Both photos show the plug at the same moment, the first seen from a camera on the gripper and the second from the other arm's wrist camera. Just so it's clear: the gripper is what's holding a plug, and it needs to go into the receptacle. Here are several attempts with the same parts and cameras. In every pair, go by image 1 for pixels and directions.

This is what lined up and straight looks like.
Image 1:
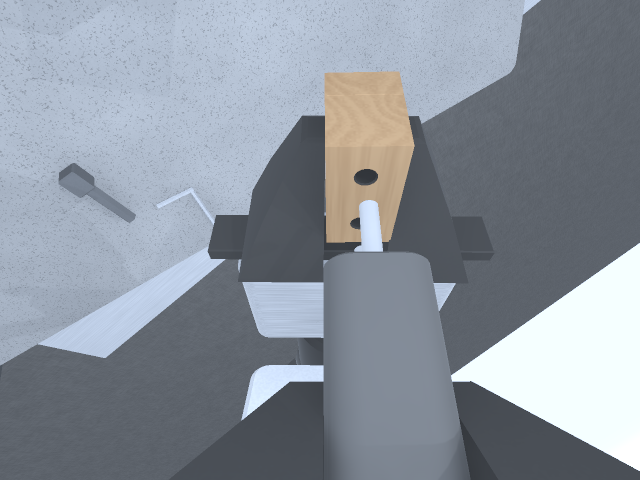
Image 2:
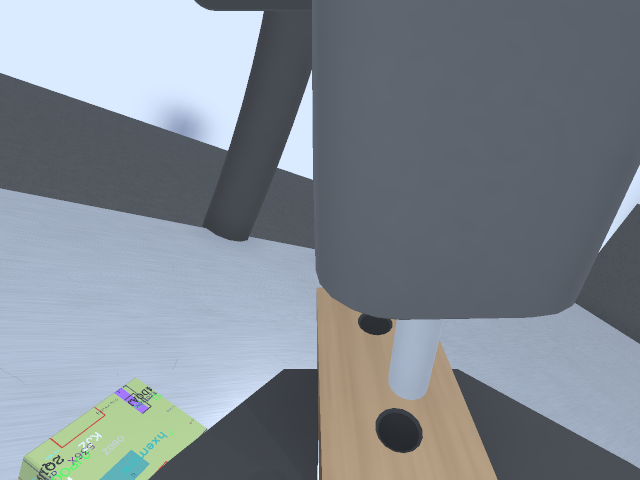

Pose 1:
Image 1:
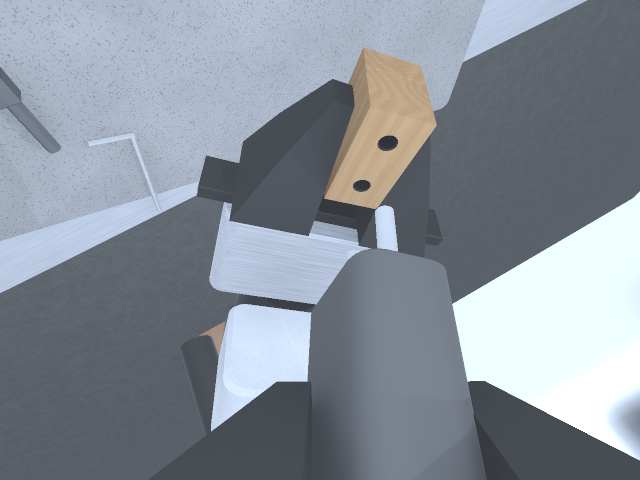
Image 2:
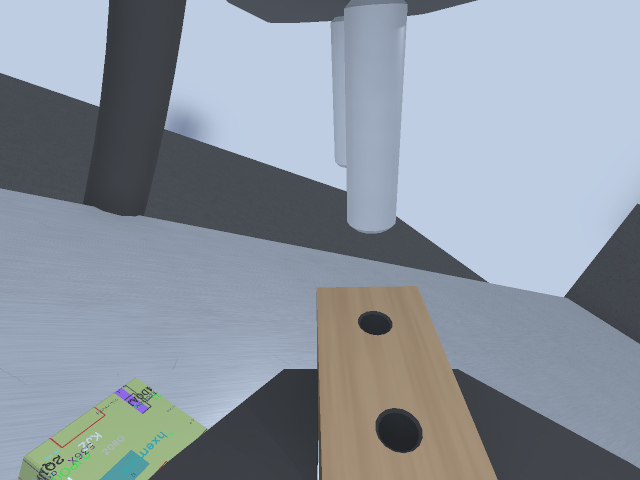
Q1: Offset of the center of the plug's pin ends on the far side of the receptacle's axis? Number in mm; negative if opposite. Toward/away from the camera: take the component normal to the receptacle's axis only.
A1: -4.5
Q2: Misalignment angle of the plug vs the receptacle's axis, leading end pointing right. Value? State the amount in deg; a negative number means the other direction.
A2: 2
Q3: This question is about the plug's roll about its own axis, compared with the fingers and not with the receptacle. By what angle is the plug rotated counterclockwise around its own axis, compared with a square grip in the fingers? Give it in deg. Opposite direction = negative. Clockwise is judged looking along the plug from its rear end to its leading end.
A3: -19
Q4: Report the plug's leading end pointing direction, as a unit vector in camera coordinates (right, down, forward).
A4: [0.04, -0.80, 0.59]
